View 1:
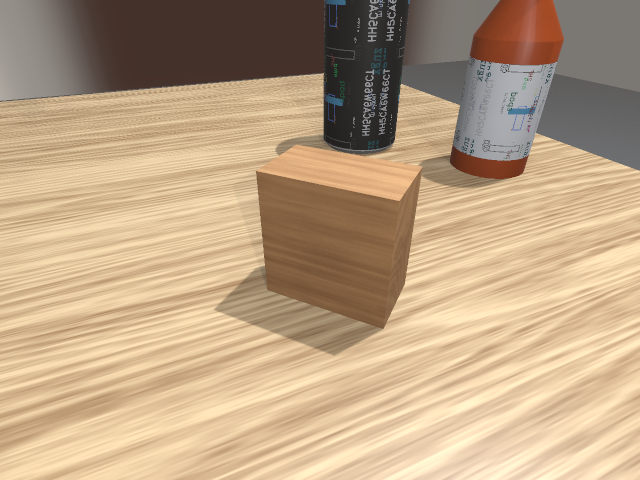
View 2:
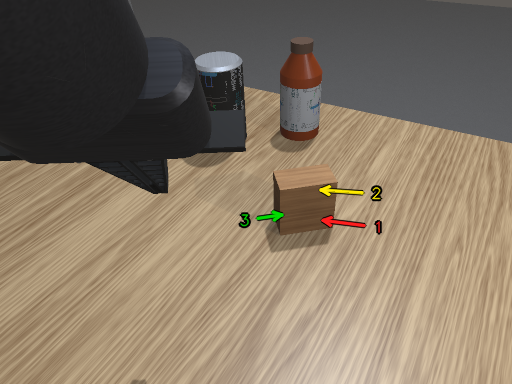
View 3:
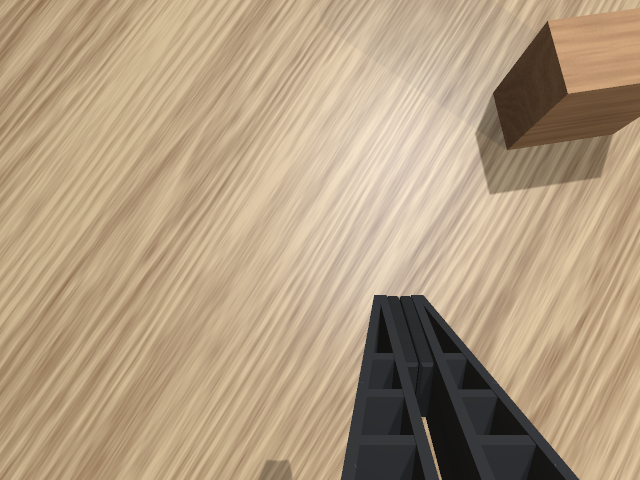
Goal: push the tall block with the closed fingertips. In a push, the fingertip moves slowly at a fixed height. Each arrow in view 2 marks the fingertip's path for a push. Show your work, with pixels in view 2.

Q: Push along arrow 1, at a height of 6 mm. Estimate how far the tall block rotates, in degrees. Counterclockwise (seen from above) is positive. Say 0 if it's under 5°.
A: Center of mass: [303, 199]
Path: [364, 225] to [323, 220]
The line of the push goes through the center of mass.
That leaves almost no lever to turn it.
Answer: 0
